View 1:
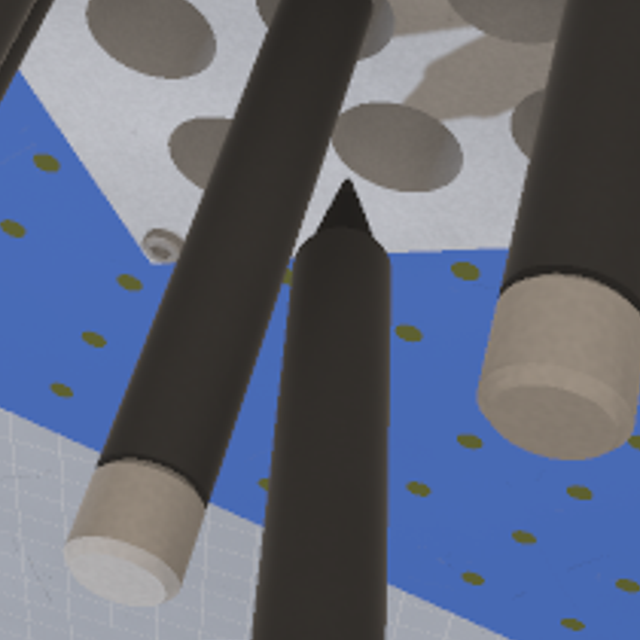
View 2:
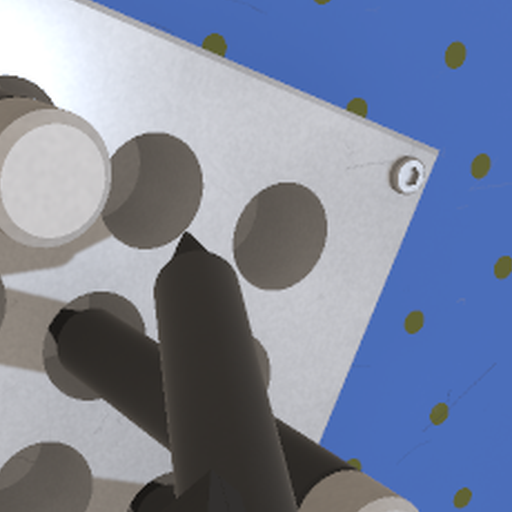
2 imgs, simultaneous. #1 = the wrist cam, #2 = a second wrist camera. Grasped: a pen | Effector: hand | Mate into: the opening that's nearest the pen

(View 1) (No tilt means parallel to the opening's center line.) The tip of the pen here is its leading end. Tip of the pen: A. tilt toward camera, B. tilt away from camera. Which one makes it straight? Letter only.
A
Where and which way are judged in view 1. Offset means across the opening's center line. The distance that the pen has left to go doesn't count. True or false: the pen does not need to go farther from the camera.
False
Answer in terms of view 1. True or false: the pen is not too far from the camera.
True
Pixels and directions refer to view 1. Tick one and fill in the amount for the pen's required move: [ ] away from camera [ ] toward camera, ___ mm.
Away from camera, 1.7 mm
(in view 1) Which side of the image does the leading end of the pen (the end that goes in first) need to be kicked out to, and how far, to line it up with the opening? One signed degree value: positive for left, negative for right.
-7.3°
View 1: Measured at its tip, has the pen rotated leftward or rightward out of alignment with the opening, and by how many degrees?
Leftward, 7.3°
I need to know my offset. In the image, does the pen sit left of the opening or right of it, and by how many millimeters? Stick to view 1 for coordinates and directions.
Left of it, 4.5 mm
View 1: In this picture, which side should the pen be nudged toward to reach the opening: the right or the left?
It should be nudged toward the right.
